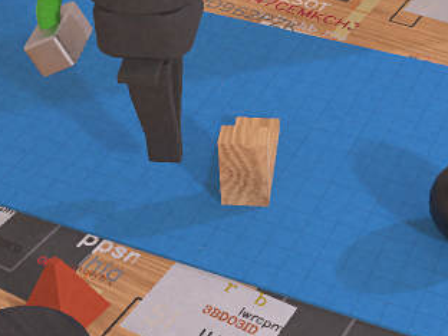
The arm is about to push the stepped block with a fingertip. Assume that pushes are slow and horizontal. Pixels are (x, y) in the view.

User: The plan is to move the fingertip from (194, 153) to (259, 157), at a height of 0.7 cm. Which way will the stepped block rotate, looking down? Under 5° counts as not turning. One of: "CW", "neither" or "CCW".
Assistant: CW
